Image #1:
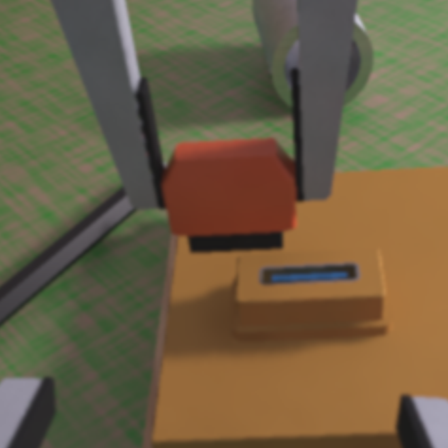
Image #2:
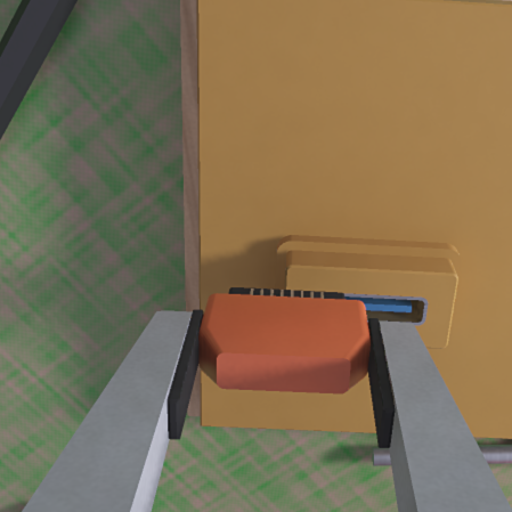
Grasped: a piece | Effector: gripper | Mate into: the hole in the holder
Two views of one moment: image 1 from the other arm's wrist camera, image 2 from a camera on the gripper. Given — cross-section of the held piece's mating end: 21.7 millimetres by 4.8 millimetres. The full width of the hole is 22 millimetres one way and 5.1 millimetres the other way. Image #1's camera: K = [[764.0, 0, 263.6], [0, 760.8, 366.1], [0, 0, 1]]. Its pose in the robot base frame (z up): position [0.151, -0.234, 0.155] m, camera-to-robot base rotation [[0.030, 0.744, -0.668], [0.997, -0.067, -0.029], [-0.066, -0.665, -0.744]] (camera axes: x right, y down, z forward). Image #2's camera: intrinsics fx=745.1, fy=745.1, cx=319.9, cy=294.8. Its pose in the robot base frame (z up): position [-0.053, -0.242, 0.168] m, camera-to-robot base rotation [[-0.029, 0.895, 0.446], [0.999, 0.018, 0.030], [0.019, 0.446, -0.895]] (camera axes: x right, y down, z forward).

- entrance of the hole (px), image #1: [309, 273]
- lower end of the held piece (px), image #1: [236, 245]
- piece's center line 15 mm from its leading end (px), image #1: [230, 191]
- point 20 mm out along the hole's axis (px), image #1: [307, 203]
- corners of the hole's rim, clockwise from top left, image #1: [262, 268], [355, 264], [357, 278], [262, 283]
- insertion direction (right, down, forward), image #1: [0.07, 0.67, 0.74]
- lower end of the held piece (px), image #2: [286, 300]
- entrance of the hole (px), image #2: [368, 309]
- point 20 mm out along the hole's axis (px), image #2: [377, 361]
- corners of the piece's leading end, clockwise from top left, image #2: [229, 286], [344, 291], [342, 314], [229, 308]
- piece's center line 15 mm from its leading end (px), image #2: [284, 340]
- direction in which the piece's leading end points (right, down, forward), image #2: [-0.02, -0.45, 0.89]
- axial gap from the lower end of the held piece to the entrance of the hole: 6.1 mm
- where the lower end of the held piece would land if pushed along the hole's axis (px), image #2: [287, 286]
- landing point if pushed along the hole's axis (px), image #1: [239, 265]
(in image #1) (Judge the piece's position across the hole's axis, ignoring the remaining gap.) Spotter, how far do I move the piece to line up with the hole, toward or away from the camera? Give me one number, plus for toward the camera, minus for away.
+4.9 mm
